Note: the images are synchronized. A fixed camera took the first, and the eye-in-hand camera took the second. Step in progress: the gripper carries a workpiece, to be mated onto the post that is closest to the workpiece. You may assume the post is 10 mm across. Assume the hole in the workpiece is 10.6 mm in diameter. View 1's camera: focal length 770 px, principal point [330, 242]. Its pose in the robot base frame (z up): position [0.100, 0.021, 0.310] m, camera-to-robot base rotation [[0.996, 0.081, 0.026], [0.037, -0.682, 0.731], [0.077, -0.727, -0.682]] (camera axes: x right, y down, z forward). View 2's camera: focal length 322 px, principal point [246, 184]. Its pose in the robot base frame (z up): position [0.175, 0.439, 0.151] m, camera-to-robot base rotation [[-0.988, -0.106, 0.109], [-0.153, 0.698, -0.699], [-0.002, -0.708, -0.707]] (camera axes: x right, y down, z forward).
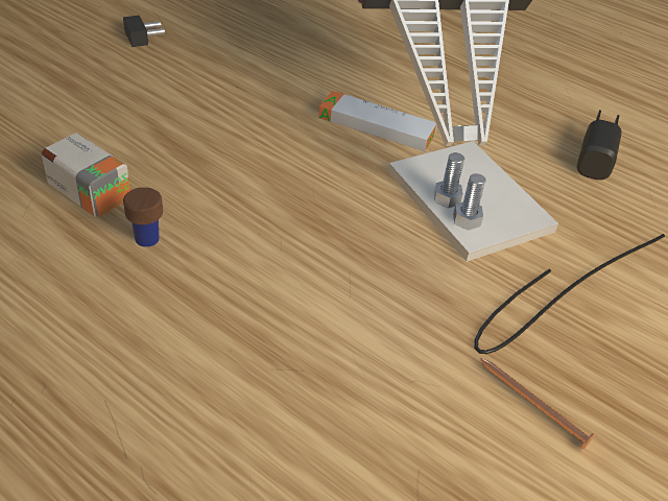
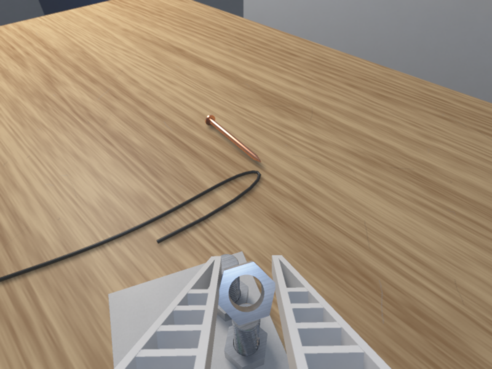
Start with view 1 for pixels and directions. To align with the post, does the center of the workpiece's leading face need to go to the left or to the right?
Left
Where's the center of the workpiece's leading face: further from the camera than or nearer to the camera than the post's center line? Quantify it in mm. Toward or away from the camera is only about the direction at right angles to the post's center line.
2.5 mm nearer
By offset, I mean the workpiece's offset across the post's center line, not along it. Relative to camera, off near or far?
Near
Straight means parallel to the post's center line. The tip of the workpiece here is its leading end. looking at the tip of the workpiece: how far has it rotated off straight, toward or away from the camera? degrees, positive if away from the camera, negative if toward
-31°
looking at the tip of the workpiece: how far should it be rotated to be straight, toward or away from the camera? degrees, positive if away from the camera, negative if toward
+31°
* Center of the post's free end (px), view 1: [456, 157]
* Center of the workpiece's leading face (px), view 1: [463, 140]
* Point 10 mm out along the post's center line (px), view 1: [460, 143]
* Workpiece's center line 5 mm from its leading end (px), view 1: [462, 132]
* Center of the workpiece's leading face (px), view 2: [245, 289]
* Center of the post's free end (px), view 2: [246, 316]
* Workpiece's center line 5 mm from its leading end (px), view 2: [245, 291]
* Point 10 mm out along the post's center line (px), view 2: [246, 303]
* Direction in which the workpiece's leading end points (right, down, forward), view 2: [-0.05, 0.19, 0.98]
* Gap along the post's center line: 13.9 mm
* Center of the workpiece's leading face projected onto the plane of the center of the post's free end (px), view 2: [245, 308]
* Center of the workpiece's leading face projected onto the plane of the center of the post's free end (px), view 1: [458, 159]
